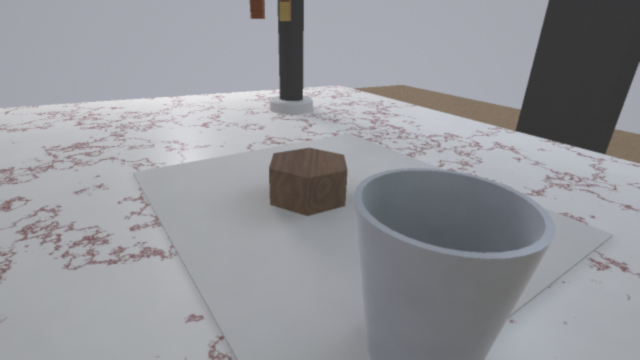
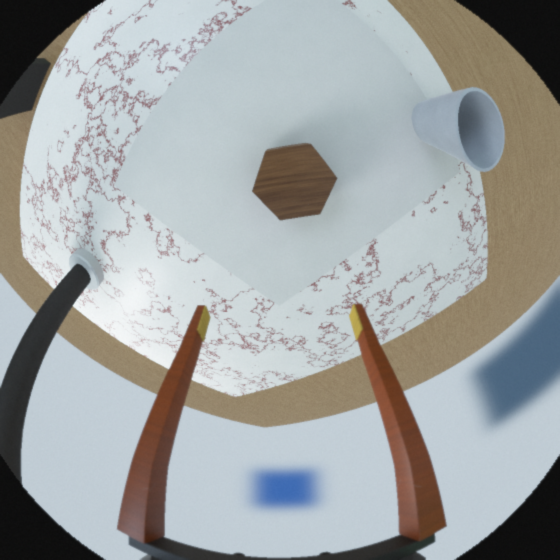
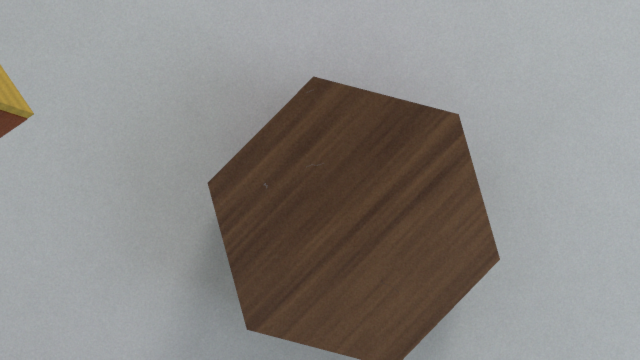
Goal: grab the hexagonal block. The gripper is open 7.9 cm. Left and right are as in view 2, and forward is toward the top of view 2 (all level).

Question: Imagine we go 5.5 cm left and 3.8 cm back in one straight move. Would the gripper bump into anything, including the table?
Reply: No.
